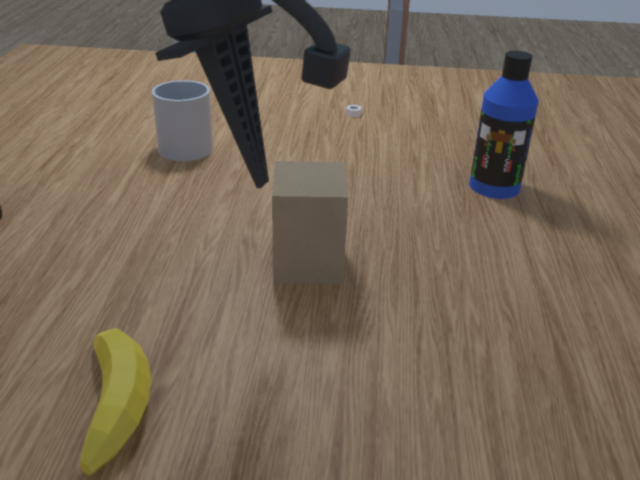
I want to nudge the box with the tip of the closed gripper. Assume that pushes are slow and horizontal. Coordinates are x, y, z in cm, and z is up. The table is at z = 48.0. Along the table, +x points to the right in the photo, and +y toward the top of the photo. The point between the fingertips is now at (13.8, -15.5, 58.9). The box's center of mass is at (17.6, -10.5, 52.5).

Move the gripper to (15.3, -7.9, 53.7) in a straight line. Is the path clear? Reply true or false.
false
